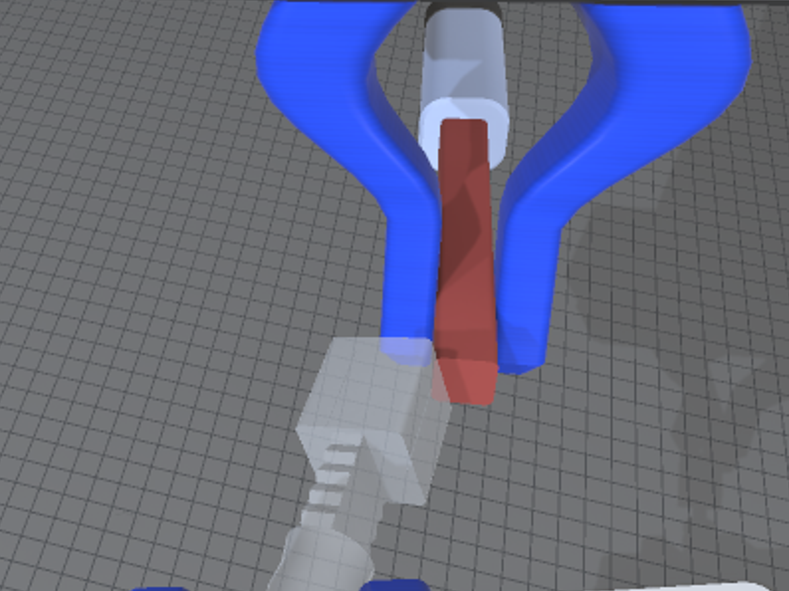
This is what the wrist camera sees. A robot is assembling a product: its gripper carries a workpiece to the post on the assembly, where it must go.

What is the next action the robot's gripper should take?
Tilt the workpiece's back end 11.1 degrees to the right and 3.0 degrees toward the viewer, pivoting on its leading end. Turn it 16.0 degrees clockwise, as seen from its back end. Move the workpiece 7 mm to the right and 3 mm away from the viewer. Then guide it straight on.
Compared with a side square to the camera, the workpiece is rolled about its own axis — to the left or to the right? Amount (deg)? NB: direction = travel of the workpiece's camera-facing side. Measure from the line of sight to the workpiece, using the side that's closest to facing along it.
left, 26.5 degrees
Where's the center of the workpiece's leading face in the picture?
(392, 372)
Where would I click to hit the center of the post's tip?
(464, 382)
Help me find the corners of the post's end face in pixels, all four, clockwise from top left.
(434, 357), (499, 362), (492, 406), (430, 400)
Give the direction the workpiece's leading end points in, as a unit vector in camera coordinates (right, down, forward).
[0.37, -0.64, 0.67]
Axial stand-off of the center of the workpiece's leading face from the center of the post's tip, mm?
3 mm
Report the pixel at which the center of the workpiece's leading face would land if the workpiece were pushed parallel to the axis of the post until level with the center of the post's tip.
(393, 354)
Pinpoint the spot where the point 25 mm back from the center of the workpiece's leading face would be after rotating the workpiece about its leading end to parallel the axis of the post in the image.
(377, 582)
